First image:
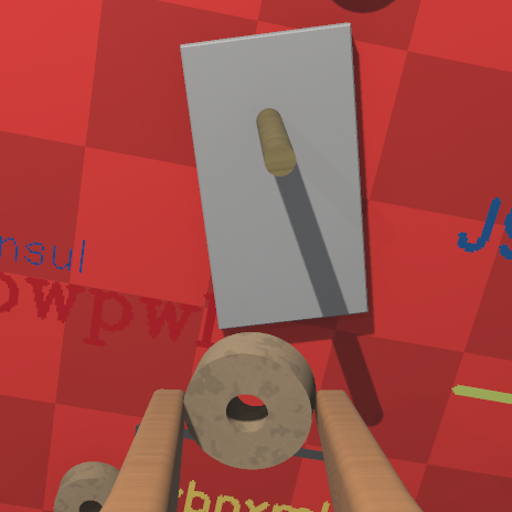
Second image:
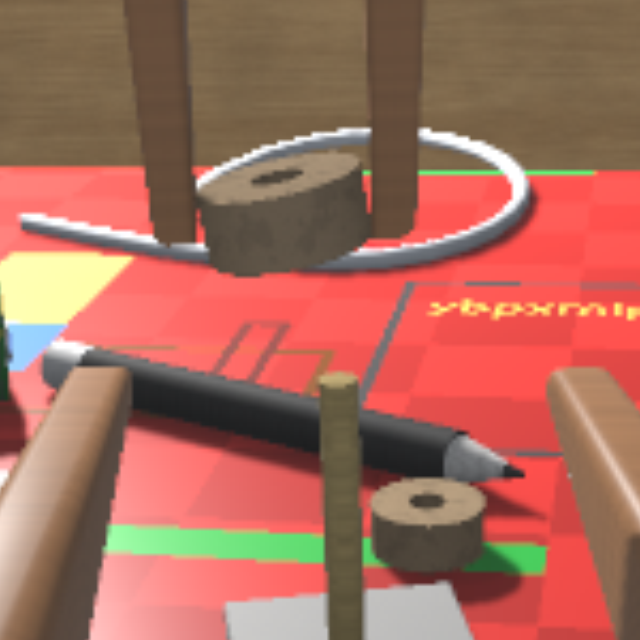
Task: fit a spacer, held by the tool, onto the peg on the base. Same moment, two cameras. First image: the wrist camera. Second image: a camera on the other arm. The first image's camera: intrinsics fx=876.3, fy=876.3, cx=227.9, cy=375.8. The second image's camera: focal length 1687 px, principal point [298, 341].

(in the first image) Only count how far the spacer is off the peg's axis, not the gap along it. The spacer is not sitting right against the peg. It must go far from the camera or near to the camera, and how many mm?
Near to the camera, by 37.4 mm.
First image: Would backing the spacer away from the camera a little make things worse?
Yes
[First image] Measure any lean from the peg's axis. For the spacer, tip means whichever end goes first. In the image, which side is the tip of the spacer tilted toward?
Right
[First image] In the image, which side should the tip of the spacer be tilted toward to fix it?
Left
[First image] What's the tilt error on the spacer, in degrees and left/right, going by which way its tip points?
9° right
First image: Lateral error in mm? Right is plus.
-12.2 mm
